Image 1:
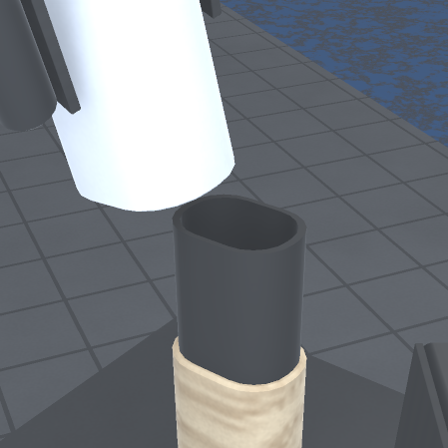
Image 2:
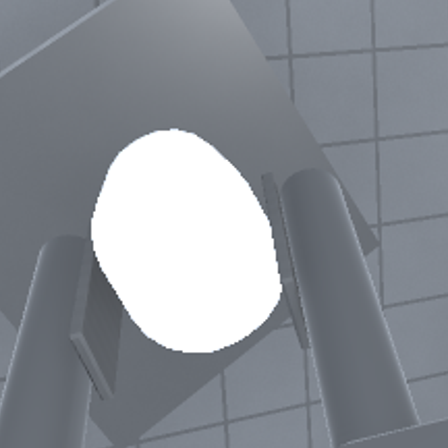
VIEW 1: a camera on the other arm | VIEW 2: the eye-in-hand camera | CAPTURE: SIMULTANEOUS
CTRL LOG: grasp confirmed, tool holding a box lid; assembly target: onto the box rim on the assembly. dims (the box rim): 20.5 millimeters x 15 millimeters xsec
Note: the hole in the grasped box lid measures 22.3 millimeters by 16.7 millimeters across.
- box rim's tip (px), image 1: [238, 222]
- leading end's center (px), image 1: [154, 174]
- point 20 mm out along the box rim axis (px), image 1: [238, 90]
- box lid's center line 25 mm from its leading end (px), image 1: [108, 11]
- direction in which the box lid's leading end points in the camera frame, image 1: [0.22, 0.77, 0.60]
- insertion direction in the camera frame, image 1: [0.02, 0.80, 0.60]
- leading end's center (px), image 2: [177, 207]
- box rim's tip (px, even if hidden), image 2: [223, 269]
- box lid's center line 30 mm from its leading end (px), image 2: [187, 243]
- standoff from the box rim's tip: 4 mm
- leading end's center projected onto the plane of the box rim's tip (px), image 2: [172, 202]
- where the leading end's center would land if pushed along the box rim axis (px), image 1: [156, 196]
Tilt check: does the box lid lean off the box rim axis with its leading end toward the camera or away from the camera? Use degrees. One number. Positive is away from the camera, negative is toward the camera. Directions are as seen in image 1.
1
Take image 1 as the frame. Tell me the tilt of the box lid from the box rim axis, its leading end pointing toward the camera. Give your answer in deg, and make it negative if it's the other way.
-1
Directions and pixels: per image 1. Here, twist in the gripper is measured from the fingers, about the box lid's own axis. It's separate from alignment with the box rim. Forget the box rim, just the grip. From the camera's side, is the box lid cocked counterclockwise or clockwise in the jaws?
counterclockwise
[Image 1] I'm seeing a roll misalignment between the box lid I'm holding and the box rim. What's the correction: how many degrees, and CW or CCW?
5° CCW
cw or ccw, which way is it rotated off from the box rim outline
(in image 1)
cw
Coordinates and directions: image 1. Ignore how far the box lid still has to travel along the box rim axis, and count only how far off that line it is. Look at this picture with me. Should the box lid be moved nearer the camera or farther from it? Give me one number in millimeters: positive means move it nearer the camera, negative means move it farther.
+9 mm
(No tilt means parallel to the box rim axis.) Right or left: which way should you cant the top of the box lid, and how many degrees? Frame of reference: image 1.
Right, 11 degrees
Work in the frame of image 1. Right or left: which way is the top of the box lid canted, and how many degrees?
Left, 11 degrees
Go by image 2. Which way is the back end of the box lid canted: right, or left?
It's canted left.
